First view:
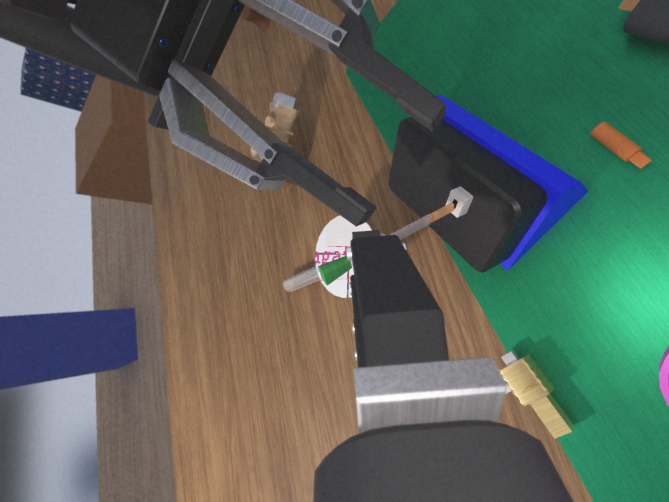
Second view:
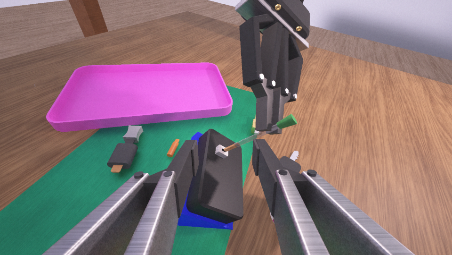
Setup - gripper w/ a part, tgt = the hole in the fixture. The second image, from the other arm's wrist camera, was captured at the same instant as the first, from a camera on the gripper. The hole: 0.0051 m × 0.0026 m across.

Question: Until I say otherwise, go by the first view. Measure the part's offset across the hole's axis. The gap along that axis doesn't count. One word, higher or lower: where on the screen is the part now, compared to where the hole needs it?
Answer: lower

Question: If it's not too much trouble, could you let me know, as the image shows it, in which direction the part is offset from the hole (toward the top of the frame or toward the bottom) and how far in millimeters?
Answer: Toward the bottom of the frame, 1 mm

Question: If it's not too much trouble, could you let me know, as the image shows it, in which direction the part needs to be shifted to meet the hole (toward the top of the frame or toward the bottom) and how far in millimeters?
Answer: Toward the top of the frame, 1 mm

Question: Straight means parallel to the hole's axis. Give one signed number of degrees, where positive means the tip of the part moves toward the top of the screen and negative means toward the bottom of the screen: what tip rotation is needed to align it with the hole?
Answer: -3.0

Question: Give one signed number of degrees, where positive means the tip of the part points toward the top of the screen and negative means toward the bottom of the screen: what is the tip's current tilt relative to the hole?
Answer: 3.0

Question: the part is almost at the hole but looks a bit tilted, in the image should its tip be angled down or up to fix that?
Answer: its tip should be angled down.

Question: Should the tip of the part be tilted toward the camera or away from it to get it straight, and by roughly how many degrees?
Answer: Away from the camera, 8.8°

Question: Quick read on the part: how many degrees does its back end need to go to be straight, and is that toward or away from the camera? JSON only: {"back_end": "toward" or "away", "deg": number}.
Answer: {"back_end": "toward", "deg": 8.8}

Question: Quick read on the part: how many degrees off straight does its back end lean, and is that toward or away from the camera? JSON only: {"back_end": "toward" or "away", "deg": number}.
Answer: {"back_end": "away", "deg": 8.8}
